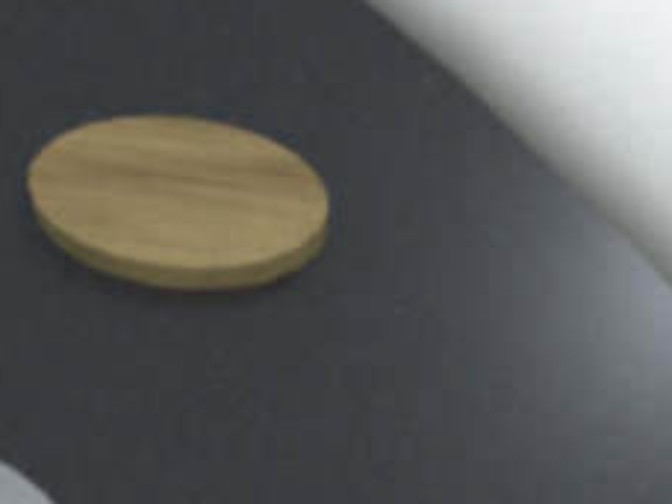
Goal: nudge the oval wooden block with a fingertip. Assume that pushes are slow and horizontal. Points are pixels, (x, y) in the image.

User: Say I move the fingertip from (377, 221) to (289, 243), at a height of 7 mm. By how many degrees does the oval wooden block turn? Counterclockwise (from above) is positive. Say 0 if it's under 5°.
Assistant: -11
